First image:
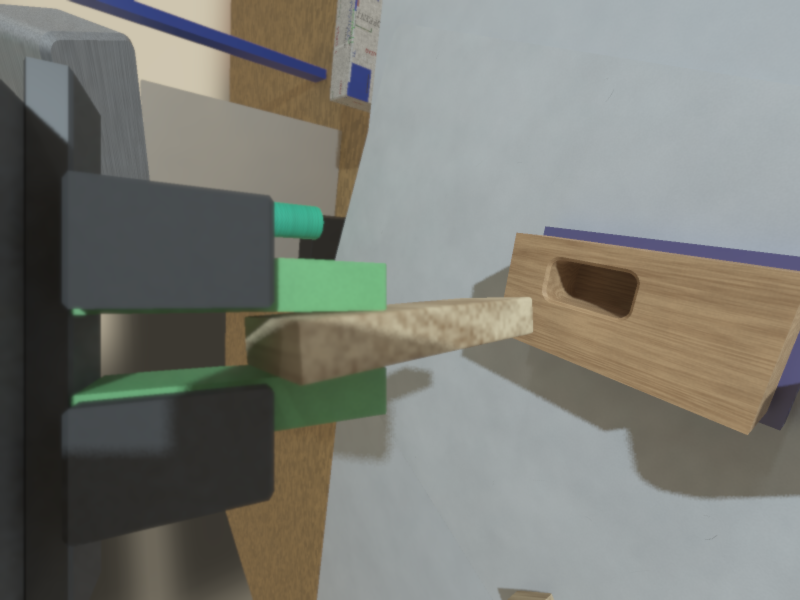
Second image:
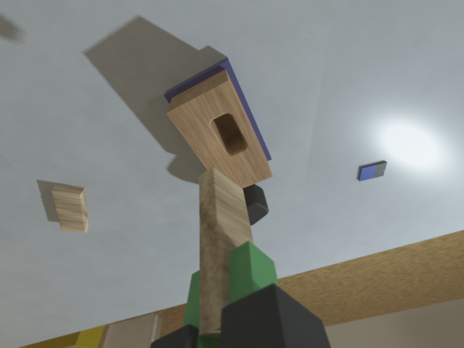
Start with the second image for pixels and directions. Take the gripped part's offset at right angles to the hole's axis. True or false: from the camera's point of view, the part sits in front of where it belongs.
False
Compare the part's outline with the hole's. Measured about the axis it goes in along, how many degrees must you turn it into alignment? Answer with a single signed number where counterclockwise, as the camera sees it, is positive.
-15 degrees
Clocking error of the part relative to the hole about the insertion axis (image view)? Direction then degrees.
CCW 15 deg
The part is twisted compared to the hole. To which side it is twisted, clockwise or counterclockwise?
Counterclockwise
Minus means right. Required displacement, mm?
-9 mm
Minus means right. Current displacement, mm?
9 mm
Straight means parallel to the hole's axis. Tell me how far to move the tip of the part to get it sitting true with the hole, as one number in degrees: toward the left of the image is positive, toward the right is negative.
-2°
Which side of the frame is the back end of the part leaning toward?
Right
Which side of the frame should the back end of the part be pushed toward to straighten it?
Left
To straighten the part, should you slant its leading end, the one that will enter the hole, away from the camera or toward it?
away
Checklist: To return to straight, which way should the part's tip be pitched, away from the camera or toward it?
The tip should be pitched 3° away from the camera.
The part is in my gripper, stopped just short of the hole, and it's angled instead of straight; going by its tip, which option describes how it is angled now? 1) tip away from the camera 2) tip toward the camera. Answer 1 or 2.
2
